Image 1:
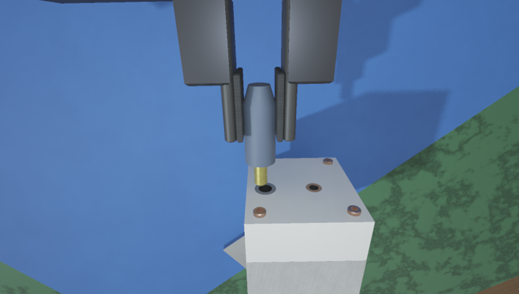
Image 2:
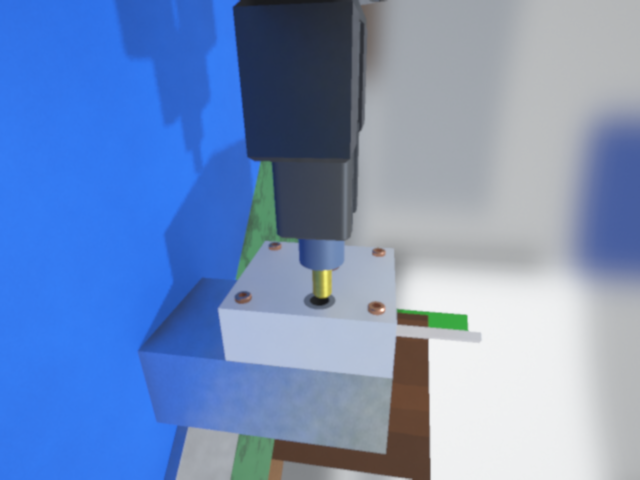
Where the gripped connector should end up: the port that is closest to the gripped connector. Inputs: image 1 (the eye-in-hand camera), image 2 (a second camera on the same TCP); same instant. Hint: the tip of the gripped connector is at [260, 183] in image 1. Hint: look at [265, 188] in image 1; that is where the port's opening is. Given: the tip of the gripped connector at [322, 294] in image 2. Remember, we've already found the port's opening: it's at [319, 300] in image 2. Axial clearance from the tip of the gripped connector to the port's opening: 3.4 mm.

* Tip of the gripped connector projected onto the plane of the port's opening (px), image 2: [322, 304]
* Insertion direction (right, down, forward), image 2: [0.01, 0.91, 0.41]
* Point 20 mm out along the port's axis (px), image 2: [318, 237]
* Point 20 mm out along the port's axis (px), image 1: [265, 146]
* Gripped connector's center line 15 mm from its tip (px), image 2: [321, 246]
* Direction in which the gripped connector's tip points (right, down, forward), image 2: [0.02, 0.91, 0.41]
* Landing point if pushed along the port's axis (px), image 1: [260, 190]

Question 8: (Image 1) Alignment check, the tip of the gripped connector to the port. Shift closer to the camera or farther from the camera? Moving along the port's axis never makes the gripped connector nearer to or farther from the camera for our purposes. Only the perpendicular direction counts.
Farther
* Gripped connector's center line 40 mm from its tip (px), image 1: [259, 88]
